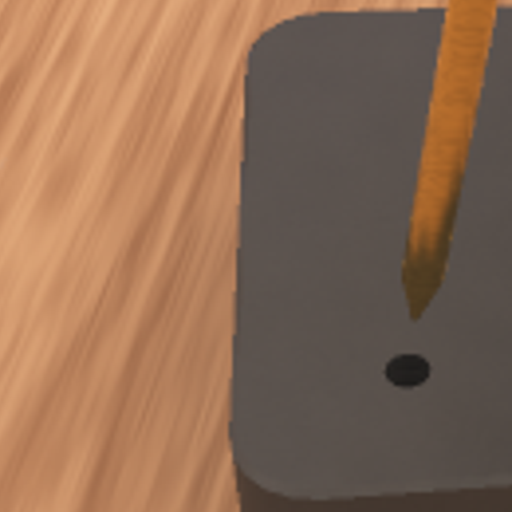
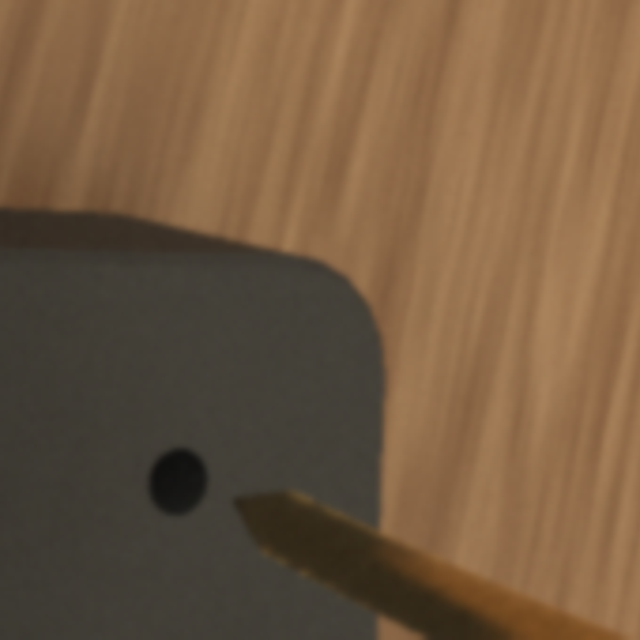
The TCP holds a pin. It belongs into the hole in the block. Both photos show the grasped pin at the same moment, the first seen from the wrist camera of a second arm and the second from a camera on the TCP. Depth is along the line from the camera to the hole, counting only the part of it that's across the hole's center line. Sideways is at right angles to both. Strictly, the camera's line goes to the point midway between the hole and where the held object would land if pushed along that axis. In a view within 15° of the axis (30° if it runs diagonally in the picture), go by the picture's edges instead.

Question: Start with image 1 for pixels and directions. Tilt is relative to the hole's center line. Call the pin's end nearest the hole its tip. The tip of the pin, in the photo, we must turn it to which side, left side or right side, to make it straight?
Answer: right
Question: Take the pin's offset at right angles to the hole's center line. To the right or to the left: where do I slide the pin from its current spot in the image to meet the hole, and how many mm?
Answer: To the left, 1 mm
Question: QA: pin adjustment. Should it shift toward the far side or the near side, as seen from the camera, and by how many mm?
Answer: Far side, 1 mm
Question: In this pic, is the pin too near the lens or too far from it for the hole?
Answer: Too near
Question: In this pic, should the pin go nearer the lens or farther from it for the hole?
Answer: Farther
